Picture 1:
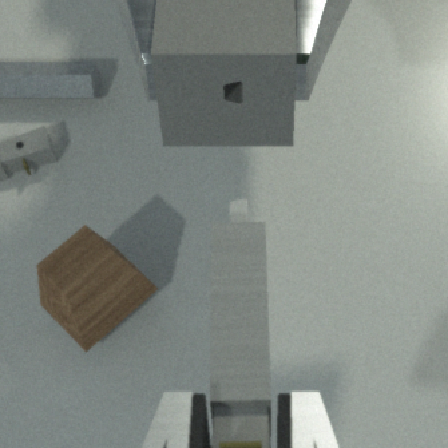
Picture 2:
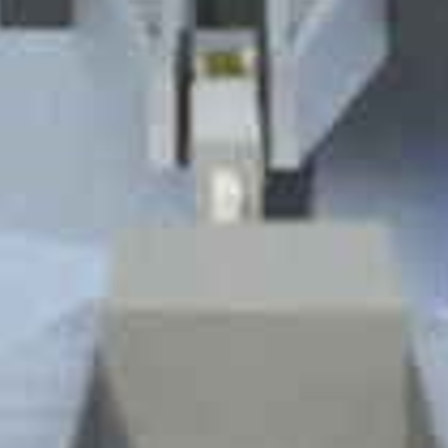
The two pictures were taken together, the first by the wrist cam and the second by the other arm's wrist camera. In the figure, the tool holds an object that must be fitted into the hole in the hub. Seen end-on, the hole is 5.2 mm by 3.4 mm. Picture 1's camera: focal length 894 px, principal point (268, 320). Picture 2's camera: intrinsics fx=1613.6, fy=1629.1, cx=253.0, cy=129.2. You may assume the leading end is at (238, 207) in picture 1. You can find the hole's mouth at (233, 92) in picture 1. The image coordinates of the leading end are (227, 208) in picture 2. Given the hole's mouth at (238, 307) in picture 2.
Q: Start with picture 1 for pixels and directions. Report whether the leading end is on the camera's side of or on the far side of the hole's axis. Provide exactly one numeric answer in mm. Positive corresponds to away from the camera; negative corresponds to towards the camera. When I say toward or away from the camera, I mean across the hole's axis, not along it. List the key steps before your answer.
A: Picture 1: leading end at (238, 207), hole at (233, 92)
Picture 2: leading end at (227, 208), hole at (238, 307)
Let g be the gap along the axis, d the offset away from picture 1's camera, and s the offset to the right in picture 1
s ≈ 1.5 mm
In picture 1 it looks 18.0 mm out along the axis: 0.67 g + 0.74 d - 0.01 s = 18.0
In picture 2 it looks 11.0 mm out along the axis: 0.36 g - 0.93 d - 0.07 s = 11.0
Solving: g = 28.1 mm, d = -1.1 mm
=> -1.1
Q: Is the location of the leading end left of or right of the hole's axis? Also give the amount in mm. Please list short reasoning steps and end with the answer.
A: Leading end at (238, 207), hole at (233, 92)
Gap along the axis ≈ 28.0 mm
Pushed straight in, it lands at (241, 88)
Its miss has a component of 8.4 px right
Scale that way ≈ 5.58 px/mm
Offset = 8.4 / 5.58 = 1.5 mm
=> right, 1.5 mm
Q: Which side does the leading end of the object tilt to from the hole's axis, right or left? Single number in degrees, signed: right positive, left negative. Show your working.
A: Leading end at (238, 207)
30 mm back along its center line: (240, 367)
If it were straight, that would be at (235, 367)
The difference has a component of 5.9 px right
At about 6.99 px/mm, that's 5.9 / 6.99 = 0.8 mm
Its tail end leans asin(0.8 / 30) = 2° that way, so its leading end points left
=> -2
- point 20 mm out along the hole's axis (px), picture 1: (230, 174)
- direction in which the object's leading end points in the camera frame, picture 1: [-0.03, -0.83, 0.55]
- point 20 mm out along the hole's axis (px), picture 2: (240, 239)
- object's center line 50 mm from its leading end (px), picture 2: (222, 101)
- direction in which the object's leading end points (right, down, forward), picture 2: [0.03, 0.25, -0.97]
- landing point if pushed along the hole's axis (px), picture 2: (222, 297)
